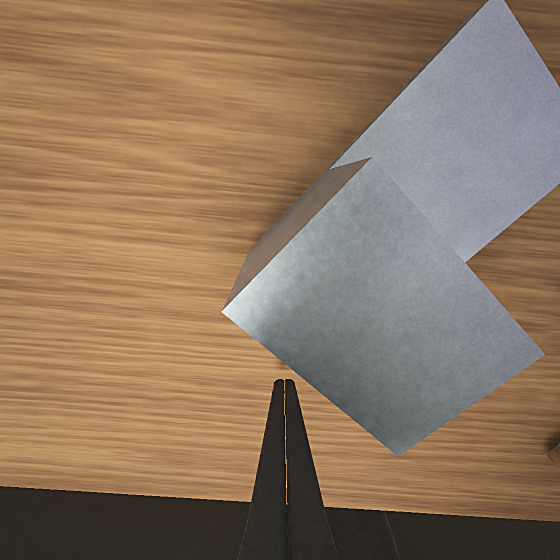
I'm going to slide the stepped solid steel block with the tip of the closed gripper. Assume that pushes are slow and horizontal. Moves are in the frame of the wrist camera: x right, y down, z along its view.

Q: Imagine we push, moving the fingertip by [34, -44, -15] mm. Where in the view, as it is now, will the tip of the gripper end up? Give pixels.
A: [370, 284]

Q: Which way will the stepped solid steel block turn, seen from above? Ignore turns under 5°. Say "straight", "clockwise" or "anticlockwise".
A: anticlockwise
